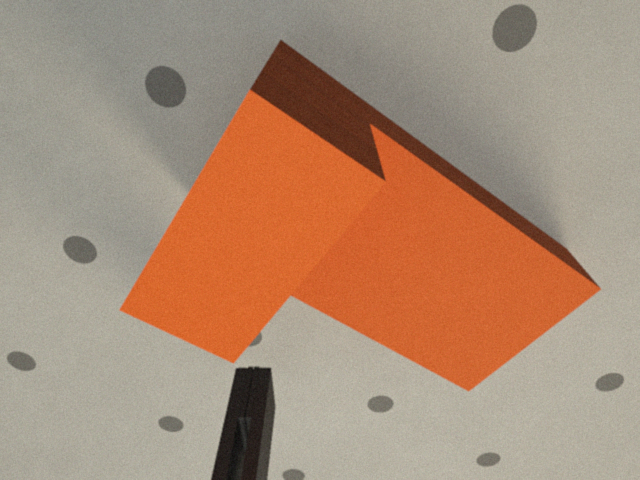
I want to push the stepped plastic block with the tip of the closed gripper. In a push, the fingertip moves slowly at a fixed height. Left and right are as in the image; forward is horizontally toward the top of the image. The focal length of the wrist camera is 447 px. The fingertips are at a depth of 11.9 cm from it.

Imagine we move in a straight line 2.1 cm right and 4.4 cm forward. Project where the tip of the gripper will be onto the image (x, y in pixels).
(338, 246)

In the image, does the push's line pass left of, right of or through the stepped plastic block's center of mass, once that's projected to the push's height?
Through it

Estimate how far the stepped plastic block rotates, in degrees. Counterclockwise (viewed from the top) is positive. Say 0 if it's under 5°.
0

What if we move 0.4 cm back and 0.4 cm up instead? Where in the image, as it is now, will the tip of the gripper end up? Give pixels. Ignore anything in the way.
(256, 407)

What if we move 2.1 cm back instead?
(262, 434)
